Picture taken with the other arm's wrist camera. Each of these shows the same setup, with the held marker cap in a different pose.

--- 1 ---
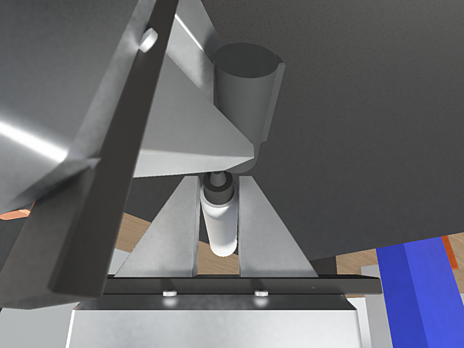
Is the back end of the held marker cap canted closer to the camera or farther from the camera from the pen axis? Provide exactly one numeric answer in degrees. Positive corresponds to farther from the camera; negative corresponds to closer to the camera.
2
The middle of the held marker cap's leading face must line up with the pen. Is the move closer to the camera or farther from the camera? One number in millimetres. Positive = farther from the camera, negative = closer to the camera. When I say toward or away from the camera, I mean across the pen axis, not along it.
-6.5
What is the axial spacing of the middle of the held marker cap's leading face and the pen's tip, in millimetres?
0.8

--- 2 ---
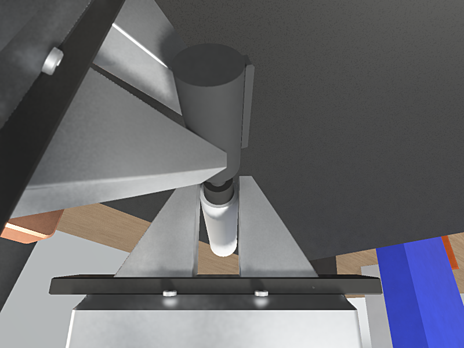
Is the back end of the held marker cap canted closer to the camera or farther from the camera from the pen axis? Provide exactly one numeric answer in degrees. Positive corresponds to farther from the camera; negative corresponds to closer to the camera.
0
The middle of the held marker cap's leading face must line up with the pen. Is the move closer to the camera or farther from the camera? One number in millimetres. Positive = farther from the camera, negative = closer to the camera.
0.0
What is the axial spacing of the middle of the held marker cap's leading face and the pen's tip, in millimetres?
4.9

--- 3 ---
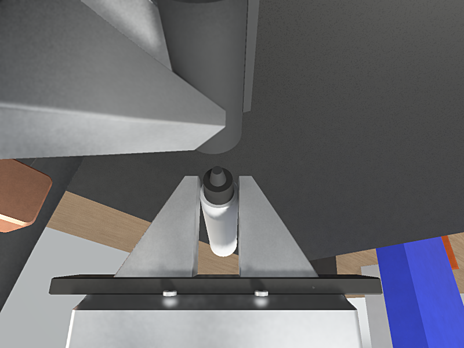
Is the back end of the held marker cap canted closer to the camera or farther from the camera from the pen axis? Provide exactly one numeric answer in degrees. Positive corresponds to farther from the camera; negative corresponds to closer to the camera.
0
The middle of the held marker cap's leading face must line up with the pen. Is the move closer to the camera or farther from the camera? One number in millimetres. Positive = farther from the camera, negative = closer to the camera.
0.0
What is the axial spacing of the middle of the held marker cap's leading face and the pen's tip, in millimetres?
22.2

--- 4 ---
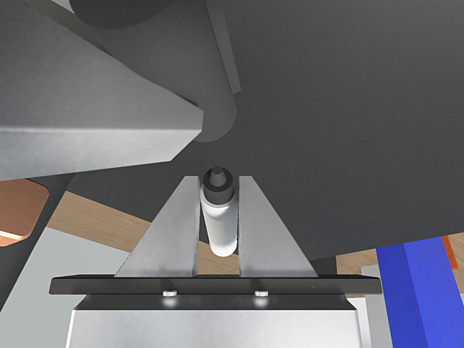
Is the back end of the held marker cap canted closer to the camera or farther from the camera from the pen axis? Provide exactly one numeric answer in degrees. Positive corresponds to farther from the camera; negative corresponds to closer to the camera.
-19
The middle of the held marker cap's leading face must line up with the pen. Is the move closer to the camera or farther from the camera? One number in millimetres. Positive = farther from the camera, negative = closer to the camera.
0.9
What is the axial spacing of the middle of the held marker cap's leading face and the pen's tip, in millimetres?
32.0

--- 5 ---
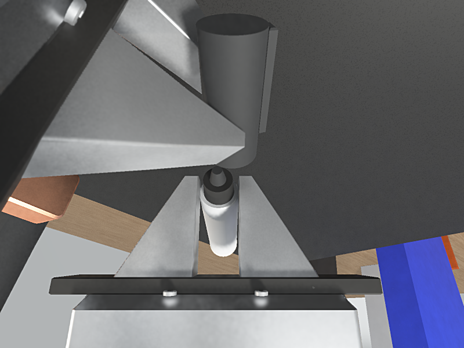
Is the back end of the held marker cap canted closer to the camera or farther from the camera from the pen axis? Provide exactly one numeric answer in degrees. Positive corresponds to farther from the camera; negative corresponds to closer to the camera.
10
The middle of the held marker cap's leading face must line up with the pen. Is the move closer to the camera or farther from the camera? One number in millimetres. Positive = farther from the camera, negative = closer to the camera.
-0.5
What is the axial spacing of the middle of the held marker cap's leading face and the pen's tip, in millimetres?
11.1
